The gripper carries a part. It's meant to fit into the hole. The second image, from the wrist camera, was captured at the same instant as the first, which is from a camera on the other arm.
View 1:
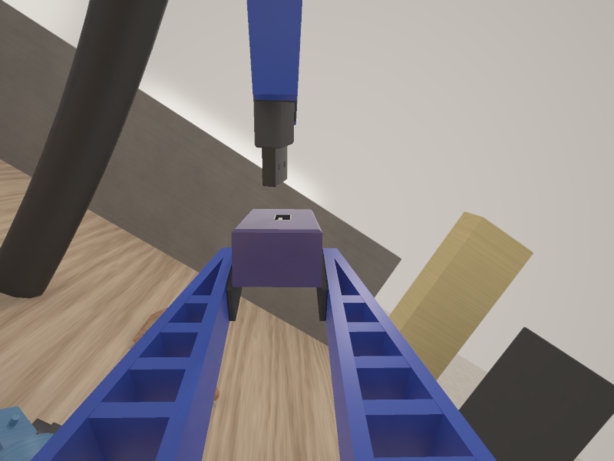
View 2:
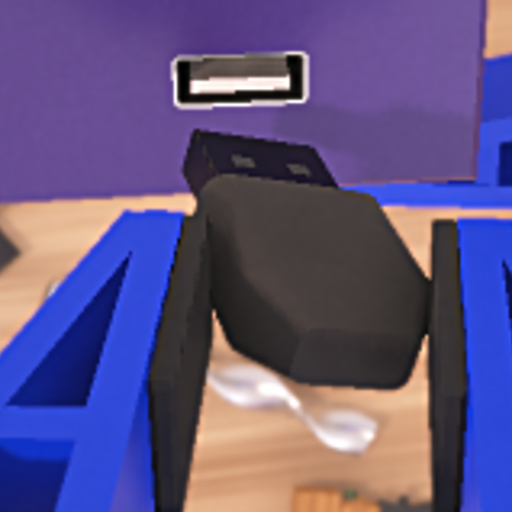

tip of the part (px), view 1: (275, 182)
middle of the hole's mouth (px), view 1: (282, 217)
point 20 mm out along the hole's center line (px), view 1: (283, 155)
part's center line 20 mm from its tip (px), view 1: (274, 118)
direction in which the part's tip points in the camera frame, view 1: [-0.02, 0.94, 0.34]
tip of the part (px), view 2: (248, 158)
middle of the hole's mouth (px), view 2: (241, 79)
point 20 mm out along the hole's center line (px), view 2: (256, 181)
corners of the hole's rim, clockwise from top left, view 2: (175, 59), (304, 54), (304, 99), (177, 105)
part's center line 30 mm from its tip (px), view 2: (345, 340)
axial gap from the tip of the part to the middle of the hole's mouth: 11.3 mm
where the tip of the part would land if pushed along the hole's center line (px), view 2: (240, 102)
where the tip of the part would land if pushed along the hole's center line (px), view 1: (275, 217)
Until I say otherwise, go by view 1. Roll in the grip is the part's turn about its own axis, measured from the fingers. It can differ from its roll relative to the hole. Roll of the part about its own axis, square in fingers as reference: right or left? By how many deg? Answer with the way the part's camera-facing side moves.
left, 17.1°
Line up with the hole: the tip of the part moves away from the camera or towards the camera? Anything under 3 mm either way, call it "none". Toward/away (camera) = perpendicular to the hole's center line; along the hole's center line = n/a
none
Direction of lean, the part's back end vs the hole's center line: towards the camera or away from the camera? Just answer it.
towards
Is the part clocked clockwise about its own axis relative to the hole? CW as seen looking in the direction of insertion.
yes
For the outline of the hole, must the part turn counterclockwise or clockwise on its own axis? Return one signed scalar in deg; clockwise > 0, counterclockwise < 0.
-17.2
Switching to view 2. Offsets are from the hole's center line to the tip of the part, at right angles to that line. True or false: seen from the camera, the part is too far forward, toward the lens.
False
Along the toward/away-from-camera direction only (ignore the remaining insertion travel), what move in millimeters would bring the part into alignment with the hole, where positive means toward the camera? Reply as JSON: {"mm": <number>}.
{"mm": 2.5}
